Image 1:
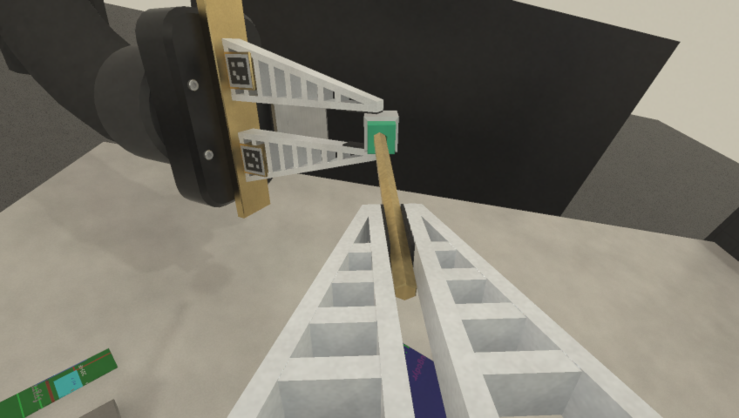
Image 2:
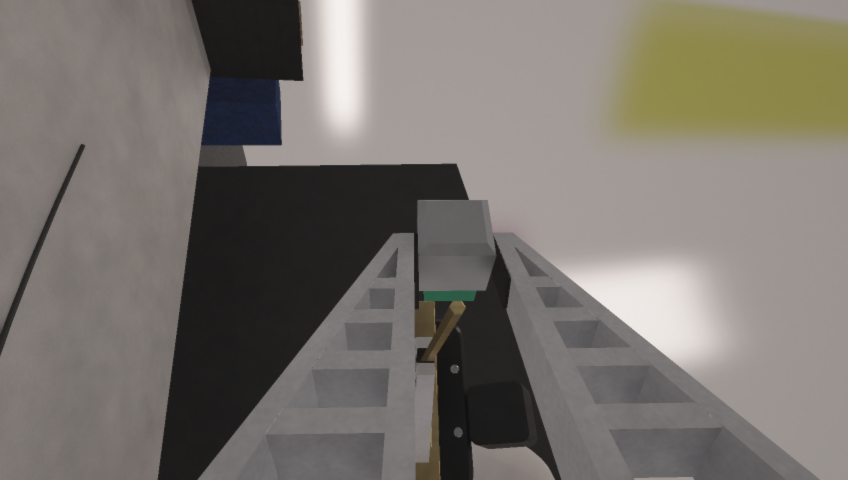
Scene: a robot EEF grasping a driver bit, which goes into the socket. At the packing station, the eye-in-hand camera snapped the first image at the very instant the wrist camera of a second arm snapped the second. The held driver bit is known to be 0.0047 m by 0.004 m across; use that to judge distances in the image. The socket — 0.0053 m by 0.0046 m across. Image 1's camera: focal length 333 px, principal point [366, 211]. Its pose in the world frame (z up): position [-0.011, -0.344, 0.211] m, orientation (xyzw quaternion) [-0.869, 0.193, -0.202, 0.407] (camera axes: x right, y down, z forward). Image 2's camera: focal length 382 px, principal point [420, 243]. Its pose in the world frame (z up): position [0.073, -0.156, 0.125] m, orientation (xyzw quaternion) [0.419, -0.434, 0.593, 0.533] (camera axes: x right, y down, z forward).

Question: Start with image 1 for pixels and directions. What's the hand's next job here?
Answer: Swing the driver bit's back end 3° left and 8° up in the image, pivoting on its tip. Shift the driver bit 1.0 mm right and 3.6 mm down in the image. Then slide it straight in.
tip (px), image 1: [379, 138]
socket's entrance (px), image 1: [381, 139]
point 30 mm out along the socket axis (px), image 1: [382, 163]
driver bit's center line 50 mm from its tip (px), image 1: [392, 217]
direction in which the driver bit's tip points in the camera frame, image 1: [-0.03, -0.56, 0.83]
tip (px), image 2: [457, 306]
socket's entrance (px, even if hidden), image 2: [447, 281]
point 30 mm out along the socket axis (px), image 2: [440, 329]
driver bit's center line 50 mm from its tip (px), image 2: [428, 357]
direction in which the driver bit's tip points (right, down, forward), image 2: [0.15, -0.53, -0.83]
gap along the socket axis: 12.2 mm
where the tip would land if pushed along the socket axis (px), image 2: [462, 284]
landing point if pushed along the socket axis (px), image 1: [379, 130]
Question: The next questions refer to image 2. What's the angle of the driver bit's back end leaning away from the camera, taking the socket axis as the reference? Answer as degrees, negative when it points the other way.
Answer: 1
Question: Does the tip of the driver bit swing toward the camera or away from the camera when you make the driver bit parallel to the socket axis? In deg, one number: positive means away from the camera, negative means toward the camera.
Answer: 1
